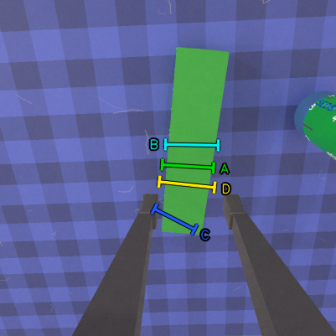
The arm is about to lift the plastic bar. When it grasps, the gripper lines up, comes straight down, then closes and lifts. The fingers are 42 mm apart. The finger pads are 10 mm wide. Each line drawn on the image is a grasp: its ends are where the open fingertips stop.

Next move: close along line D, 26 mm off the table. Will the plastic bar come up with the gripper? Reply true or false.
false
